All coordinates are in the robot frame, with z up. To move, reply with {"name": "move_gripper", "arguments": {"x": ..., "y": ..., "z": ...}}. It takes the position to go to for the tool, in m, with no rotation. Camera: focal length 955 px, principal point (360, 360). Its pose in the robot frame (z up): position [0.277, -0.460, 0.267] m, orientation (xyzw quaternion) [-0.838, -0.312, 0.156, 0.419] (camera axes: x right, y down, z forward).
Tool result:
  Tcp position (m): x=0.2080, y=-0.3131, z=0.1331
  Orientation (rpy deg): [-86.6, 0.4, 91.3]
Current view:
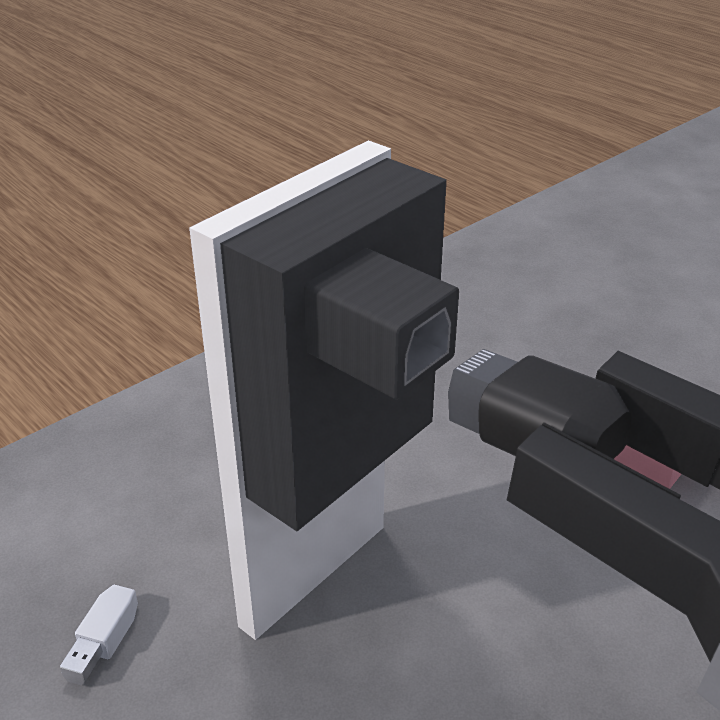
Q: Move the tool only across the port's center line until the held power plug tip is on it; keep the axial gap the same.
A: {"name": "move_gripper", "arguments": {"x": 0.2080, "y": -0.3127, "z": 0.1379}}

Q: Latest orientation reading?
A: [-86.6, 0.4, 91.3]

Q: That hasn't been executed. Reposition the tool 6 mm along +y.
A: {"name": "move_gripper", "arguments": {"x": 0.2080, "y": -0.3071, "z": 0.1331}}
